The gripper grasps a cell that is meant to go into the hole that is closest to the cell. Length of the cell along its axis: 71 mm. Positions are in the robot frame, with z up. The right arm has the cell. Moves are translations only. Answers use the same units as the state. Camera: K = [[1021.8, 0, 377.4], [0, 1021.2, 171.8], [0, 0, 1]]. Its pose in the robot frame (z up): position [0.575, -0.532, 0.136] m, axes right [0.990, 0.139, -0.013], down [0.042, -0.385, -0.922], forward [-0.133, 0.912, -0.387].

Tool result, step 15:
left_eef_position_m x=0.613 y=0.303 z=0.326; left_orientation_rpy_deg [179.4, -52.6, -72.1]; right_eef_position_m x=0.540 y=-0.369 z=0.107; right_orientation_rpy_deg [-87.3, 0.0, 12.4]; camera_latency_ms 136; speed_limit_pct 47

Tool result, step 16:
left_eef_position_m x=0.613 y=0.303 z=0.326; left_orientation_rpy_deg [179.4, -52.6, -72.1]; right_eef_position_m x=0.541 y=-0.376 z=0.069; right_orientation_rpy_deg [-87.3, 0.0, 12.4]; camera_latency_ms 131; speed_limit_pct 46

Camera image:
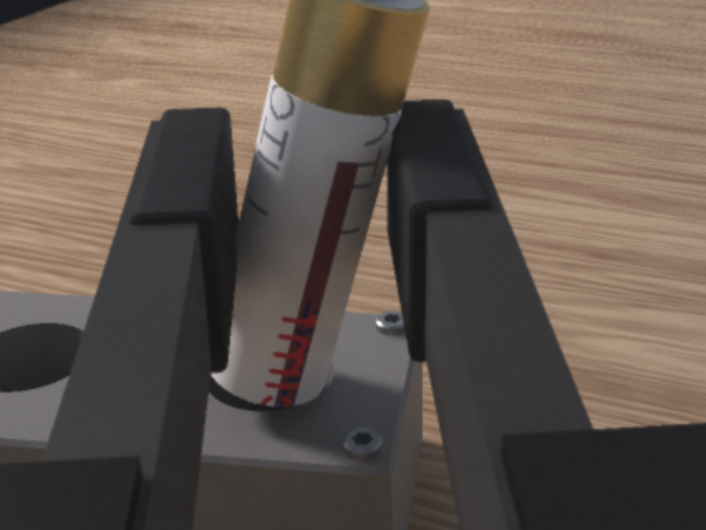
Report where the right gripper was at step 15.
x=0.540 y=-0.369 z=0.107

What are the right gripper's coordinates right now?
x=0.541 y=-0.376 z=0.069

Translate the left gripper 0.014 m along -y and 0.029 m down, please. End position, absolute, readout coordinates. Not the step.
x=0.613 y=0.289 z=0.297
